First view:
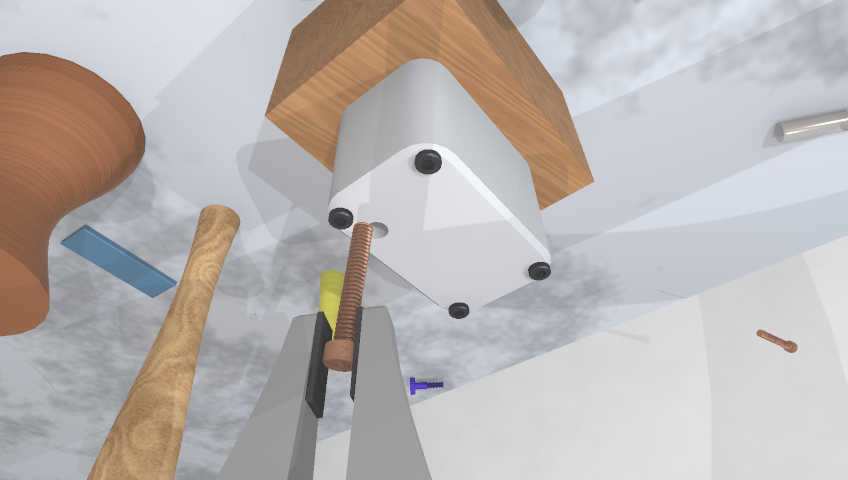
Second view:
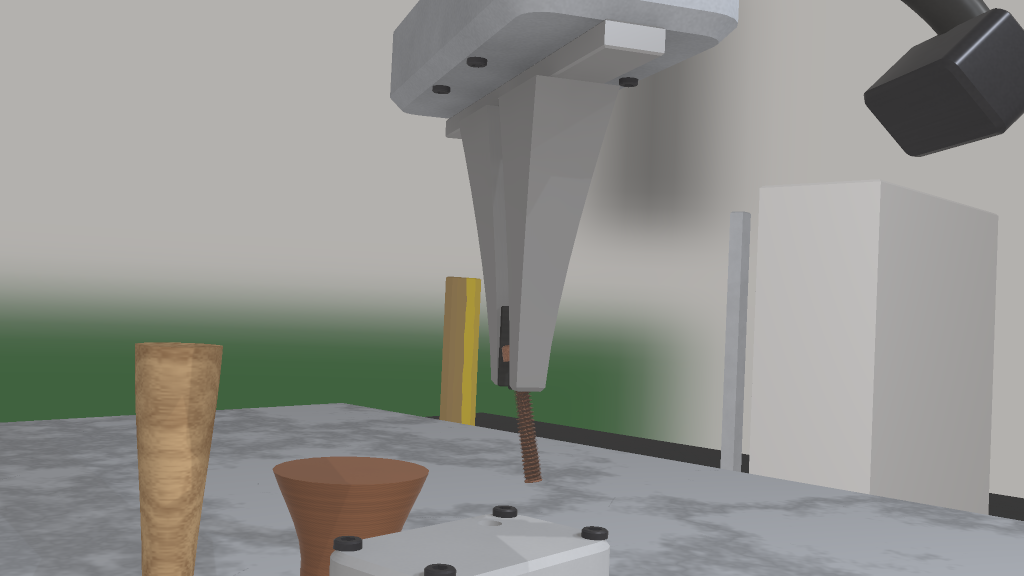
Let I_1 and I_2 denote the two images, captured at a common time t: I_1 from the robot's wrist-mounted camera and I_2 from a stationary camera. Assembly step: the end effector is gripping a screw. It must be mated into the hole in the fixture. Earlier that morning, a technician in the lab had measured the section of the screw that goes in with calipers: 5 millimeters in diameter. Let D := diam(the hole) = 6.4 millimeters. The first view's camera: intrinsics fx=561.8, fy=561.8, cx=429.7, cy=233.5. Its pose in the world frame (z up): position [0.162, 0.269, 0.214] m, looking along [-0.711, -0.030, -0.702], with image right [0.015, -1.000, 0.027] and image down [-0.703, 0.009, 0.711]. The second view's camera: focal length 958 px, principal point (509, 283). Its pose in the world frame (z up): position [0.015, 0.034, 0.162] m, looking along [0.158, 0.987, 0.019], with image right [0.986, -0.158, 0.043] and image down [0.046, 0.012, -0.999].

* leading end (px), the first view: (363, 227)
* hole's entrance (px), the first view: (376, 230)
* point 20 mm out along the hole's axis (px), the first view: (373, 286)
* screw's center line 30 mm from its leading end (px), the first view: (344, 338)
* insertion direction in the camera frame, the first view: [-0.03, -0.71, 0.70]
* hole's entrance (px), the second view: (489, 523)
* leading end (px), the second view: (533, 481)
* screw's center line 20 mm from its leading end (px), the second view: (523, 405)
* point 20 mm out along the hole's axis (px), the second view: (492, 445)
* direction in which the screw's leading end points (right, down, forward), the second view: [0.13, 0.99, -0.08]
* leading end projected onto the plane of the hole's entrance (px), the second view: (531, 521)
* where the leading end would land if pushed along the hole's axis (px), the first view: (365, 199)
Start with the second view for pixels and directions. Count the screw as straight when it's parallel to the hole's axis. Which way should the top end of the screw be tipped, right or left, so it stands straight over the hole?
It should be tipped right.
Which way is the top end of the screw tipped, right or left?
It's tipped left.
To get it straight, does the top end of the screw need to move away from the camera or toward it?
Toward
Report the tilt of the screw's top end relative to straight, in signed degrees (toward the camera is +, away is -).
-4°
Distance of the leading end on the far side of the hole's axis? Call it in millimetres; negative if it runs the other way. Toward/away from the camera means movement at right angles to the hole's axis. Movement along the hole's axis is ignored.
4.2
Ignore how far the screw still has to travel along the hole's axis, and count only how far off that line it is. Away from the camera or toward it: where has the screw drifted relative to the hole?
Away from it
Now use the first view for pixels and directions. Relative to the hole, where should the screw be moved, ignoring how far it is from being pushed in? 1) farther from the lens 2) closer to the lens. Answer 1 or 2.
1
